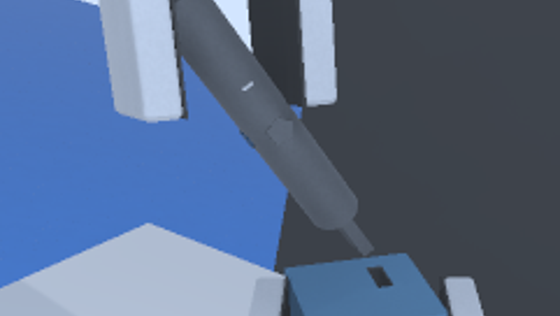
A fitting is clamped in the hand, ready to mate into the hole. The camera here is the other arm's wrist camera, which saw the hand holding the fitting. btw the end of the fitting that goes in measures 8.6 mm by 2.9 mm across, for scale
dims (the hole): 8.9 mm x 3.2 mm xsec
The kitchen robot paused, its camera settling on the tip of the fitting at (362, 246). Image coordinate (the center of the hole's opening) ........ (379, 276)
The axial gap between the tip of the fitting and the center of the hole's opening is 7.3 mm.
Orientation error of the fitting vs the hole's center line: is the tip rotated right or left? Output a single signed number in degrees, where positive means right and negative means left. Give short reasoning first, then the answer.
Tip at (362, 246)
50 mm back along its center line: (232, 74)
If it were straight, that would be at (367, 23)
The difference has a component of 132.1 px left
At about 5.07 px/mm, that's 132.1 / 5.07 = 26.1 mm
Its back end leans asin(26.1 / 50) = 31° that way, so its tip points right
=> 31
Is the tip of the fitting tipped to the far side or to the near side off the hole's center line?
far side
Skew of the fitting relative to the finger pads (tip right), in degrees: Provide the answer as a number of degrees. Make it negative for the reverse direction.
35
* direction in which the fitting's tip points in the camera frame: [0.52, 0.62, 0.59]
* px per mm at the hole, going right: 4.2
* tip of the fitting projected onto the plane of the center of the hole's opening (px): (361, 273)
